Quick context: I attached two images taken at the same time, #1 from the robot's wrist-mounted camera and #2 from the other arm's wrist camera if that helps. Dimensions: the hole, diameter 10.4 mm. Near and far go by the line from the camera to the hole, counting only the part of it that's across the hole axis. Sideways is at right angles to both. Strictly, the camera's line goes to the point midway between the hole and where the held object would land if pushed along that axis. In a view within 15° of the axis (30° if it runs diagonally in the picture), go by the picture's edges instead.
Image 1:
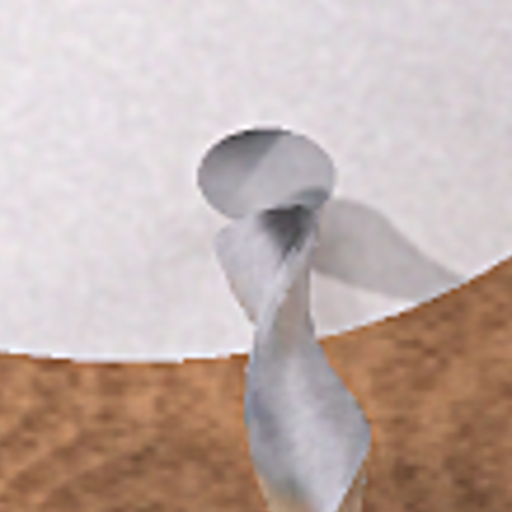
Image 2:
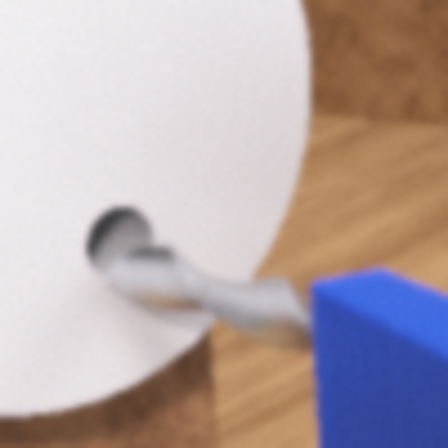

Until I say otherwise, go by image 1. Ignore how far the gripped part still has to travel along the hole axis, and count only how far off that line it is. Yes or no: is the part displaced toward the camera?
No
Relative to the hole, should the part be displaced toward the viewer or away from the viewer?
Toward the viewer
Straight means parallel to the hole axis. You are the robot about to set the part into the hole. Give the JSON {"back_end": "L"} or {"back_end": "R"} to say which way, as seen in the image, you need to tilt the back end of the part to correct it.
{"back_end": "L"}
